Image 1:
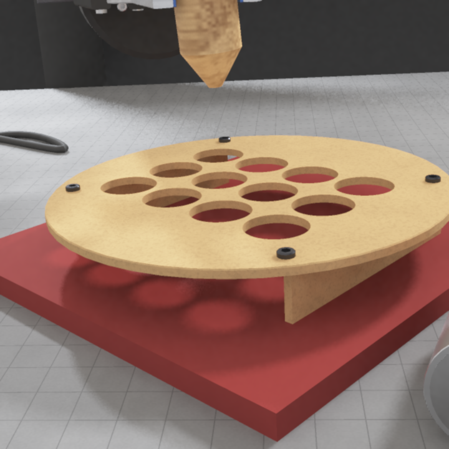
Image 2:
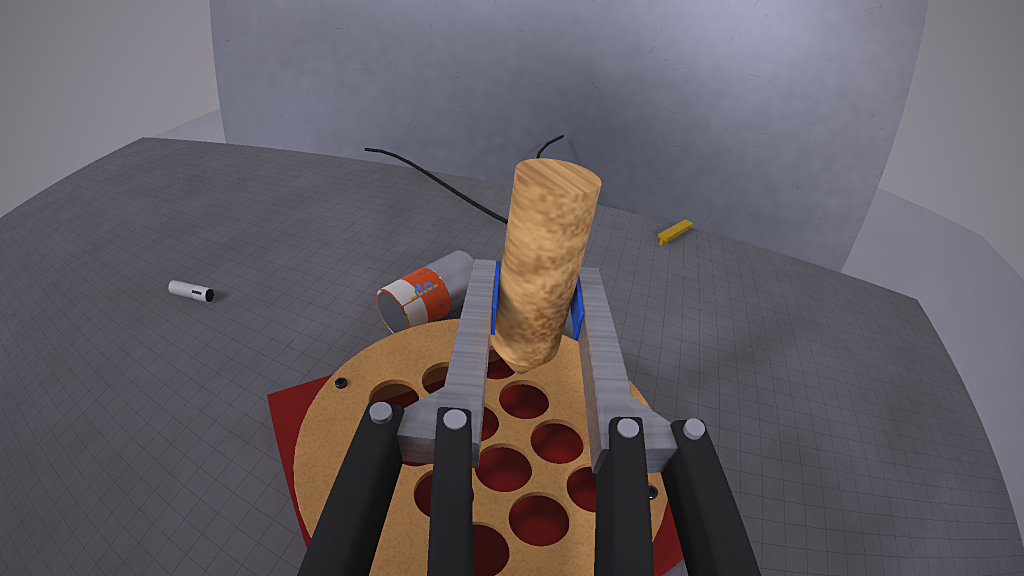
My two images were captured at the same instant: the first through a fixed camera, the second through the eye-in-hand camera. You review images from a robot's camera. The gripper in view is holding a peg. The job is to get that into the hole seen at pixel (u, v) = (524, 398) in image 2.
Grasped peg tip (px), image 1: [215, 86]
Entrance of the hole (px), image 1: [220, 210]
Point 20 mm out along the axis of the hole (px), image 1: [217, 157]
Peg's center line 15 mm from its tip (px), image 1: [210, 44]
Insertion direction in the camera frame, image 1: [0.06, 0.93, 0.36]
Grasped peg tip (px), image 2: [519, 369]
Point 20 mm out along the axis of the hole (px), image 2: [528, 368]
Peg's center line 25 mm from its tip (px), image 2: [531, 314]
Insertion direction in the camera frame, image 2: [-0.07, 0.80, 0.59]
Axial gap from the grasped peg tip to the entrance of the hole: 41 mm
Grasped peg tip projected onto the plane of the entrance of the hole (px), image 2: [511, 435]
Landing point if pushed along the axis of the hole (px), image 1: [221, 192]
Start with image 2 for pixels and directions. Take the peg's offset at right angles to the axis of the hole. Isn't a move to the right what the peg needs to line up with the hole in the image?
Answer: Yes
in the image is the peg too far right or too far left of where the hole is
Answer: too far left
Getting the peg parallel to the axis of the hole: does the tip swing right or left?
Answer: Right
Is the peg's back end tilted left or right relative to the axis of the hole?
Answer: Right
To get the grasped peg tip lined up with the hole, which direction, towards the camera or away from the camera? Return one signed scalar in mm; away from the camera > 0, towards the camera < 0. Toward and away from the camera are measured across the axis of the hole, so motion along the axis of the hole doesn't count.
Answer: +21
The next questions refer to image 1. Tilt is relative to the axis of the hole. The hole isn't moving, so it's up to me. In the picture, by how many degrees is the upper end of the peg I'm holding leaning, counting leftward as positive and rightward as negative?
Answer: 3.3°
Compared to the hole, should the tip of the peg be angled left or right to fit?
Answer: Left.
